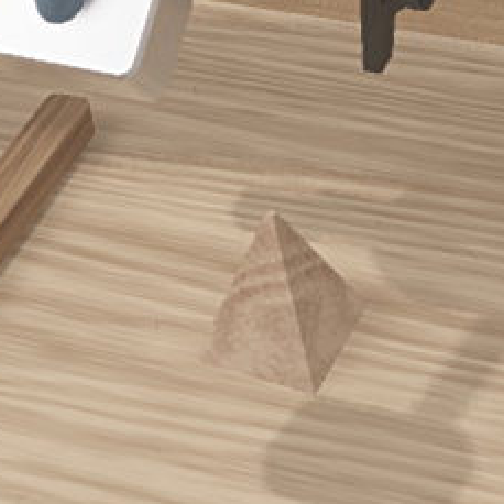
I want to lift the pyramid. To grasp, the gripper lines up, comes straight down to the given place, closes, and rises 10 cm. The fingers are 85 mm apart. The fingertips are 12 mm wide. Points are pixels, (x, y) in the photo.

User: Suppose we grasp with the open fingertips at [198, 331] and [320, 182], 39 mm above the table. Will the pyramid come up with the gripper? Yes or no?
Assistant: Yes
